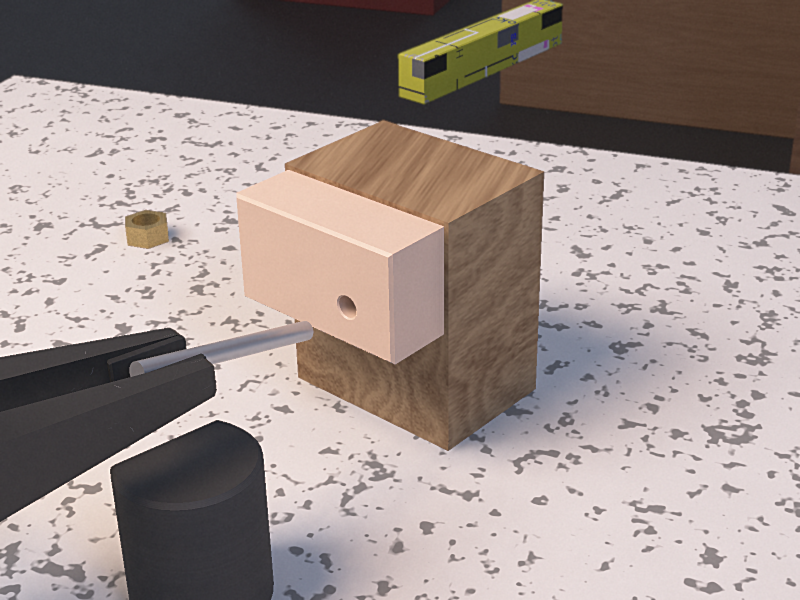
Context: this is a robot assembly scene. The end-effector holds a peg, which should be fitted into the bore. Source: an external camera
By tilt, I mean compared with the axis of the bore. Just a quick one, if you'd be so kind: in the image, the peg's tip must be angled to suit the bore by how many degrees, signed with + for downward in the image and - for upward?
-10°
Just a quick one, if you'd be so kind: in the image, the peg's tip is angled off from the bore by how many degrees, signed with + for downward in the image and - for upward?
+10°
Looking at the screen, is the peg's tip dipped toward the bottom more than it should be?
Yes
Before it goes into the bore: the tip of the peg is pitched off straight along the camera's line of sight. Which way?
Away from the lens
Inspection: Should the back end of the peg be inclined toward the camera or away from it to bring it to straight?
The back end should be inclined 11° away from the camera.
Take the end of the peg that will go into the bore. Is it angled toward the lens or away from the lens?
Away from the lens
